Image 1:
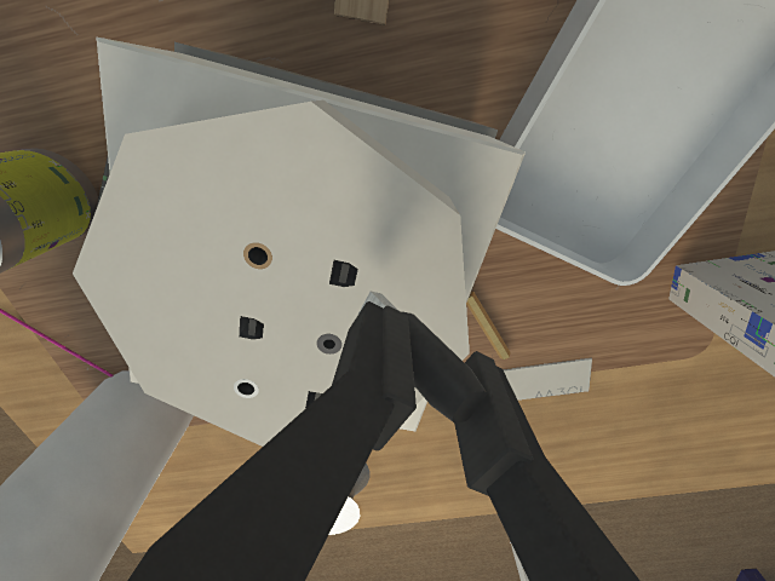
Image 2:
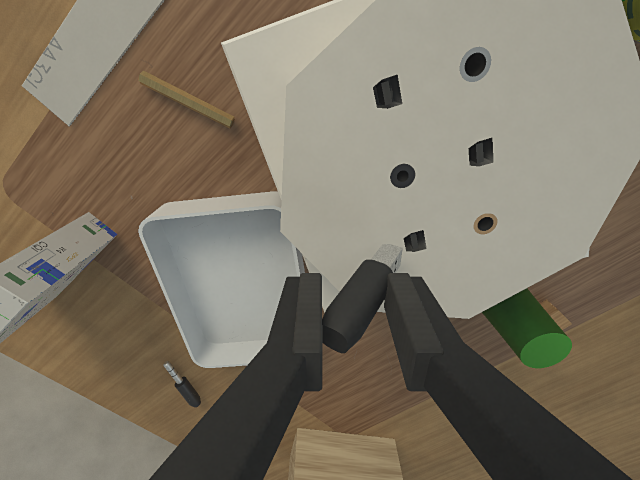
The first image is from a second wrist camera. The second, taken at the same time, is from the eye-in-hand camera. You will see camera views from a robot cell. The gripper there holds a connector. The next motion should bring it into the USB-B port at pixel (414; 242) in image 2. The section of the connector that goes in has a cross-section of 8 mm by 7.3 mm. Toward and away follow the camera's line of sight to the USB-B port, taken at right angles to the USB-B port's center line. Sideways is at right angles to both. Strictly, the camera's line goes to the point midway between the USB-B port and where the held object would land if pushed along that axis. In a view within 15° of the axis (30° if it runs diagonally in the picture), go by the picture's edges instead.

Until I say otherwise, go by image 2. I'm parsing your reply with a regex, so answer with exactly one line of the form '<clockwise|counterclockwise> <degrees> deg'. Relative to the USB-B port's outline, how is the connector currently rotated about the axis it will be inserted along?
clockwise 17 deg
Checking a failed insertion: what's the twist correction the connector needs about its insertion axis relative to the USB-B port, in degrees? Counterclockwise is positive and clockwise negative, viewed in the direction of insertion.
17°
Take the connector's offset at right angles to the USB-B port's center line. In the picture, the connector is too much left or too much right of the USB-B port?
Too much left
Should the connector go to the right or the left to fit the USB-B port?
It should go to the right.
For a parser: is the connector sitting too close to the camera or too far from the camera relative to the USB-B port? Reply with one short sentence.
It is too close to the camera.
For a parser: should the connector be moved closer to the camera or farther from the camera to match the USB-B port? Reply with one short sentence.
It should be moved farther from the camera.
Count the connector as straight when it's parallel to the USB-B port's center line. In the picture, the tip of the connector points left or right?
right
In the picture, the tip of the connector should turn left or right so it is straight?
left
